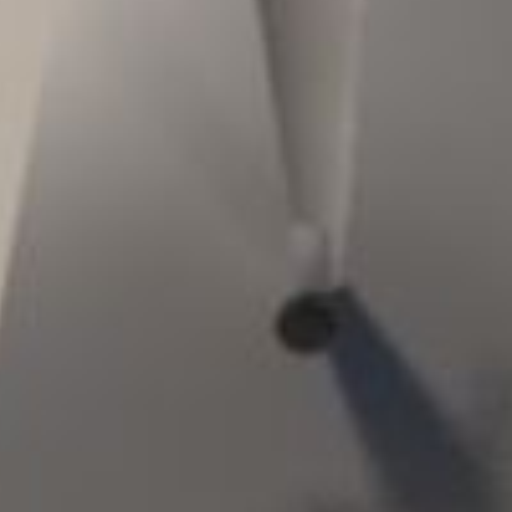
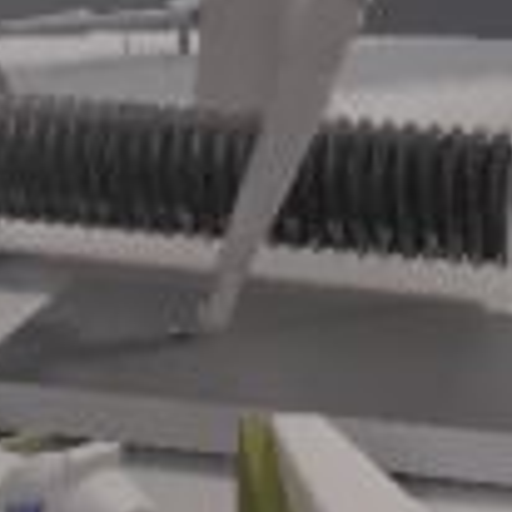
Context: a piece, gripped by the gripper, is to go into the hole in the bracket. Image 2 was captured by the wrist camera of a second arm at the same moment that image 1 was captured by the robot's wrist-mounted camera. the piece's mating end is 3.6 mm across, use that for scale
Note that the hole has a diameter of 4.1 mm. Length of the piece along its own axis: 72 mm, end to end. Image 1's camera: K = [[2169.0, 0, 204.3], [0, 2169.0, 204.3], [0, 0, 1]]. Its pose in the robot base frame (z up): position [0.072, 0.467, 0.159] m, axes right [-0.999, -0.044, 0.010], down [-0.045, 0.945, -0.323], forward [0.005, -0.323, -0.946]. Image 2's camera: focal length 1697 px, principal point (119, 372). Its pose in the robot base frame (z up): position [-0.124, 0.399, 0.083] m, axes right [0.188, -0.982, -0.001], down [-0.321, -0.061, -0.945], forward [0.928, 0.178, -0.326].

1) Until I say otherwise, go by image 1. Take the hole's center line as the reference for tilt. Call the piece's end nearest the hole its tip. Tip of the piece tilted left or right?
Right

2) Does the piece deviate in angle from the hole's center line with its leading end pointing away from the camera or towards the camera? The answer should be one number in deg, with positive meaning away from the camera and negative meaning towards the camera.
-19

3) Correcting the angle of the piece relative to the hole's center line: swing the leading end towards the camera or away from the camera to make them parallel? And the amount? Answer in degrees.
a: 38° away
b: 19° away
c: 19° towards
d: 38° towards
b

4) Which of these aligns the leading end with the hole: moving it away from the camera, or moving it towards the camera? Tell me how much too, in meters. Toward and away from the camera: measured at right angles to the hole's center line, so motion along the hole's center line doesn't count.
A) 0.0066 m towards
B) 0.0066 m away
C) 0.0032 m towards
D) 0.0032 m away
C

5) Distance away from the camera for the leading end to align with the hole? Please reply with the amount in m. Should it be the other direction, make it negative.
-0.0032

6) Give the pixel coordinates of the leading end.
(321, 271)

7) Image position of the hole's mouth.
(306, 324)

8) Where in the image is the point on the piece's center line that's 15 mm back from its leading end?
(314, 120)

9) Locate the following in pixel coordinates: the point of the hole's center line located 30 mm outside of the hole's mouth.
(336, 170)

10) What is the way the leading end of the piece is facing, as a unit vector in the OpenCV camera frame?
[0.07, 0.63, 0.78]

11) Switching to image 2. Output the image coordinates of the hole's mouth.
(184, 334)

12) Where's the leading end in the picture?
(209, 322)

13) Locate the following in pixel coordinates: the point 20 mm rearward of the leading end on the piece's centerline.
(273, 164)

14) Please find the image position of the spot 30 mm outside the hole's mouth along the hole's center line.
(187, 80)

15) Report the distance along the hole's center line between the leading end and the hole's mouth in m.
0.0019 m

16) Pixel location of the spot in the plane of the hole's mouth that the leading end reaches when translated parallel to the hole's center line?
(209, 337)

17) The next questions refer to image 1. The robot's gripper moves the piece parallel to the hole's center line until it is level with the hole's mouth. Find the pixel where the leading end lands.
(319, 280)

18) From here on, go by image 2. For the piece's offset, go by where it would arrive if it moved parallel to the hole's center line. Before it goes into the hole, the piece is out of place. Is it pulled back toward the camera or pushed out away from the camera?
Pulled back

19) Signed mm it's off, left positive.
-3.0 mm

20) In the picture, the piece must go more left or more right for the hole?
More left
